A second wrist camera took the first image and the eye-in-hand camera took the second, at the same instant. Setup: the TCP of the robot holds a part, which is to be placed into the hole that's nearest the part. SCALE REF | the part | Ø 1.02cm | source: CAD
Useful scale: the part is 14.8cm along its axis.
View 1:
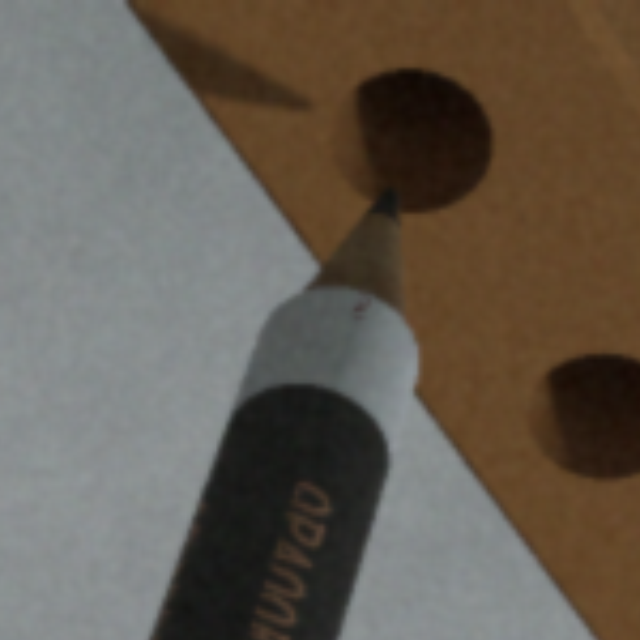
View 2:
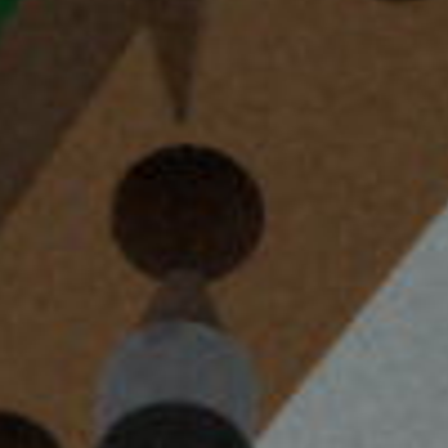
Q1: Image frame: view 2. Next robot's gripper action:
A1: It's lined up and straight, so push it straight in.
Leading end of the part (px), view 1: (390, 195)
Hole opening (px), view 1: (411, 142)
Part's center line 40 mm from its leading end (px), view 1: (266, 574)
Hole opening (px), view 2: (186, 216)
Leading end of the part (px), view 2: (184, 257)
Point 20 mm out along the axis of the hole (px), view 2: (179, 354)
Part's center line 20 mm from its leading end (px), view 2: (177, 403)
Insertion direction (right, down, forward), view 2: [0.07, -0.63, 0.77]
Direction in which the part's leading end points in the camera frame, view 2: [0.07, -0.63, 0.77]
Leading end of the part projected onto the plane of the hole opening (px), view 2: (187, 213)
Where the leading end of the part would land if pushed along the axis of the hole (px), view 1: (408, 140)
